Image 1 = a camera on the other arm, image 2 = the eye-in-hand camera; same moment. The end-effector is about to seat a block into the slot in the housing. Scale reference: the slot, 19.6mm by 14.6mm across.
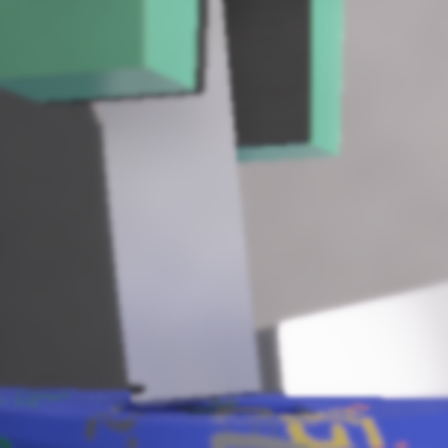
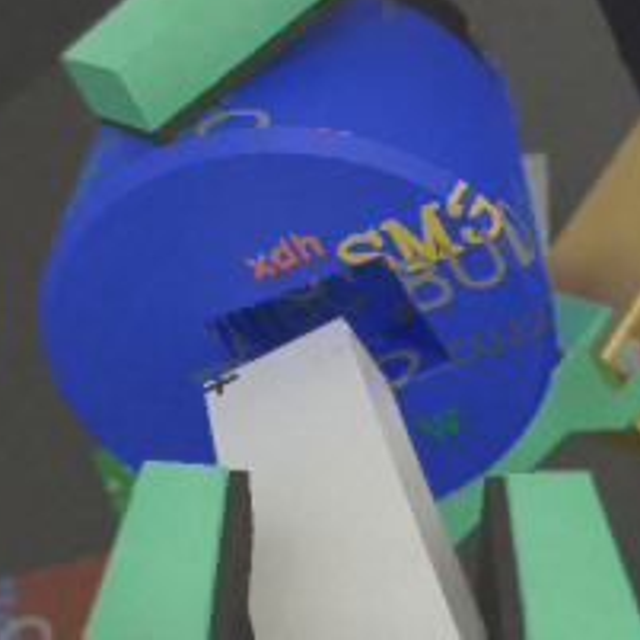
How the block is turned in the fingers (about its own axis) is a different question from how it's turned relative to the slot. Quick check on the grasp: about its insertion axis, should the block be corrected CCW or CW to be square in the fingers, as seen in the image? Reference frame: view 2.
CW

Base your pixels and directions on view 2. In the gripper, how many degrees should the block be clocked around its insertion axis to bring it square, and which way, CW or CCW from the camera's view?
27° CW

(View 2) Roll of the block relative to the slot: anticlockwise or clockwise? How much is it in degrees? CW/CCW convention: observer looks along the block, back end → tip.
1° clockwise

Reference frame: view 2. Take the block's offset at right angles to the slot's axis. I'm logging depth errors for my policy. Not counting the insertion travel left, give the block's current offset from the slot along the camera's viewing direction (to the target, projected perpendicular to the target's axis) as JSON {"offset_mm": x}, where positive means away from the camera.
{"offset_mm": 2.9}

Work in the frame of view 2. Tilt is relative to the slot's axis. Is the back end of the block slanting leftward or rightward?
It slants rightward.

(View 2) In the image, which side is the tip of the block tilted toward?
Left

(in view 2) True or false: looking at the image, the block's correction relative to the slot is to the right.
True
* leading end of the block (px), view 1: [198, 381]
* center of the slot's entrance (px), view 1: [210, 407]
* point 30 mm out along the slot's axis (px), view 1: [213, 55]
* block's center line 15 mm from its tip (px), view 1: [179, 210]
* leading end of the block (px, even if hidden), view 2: [296, 380]
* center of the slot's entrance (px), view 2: [327, 347]
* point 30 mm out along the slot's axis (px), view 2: [319, 586]
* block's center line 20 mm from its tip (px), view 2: [339, 531]
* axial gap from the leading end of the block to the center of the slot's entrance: 2.0 mm
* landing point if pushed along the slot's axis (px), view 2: [297, 367]
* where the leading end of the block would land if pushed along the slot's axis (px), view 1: [198, 404]
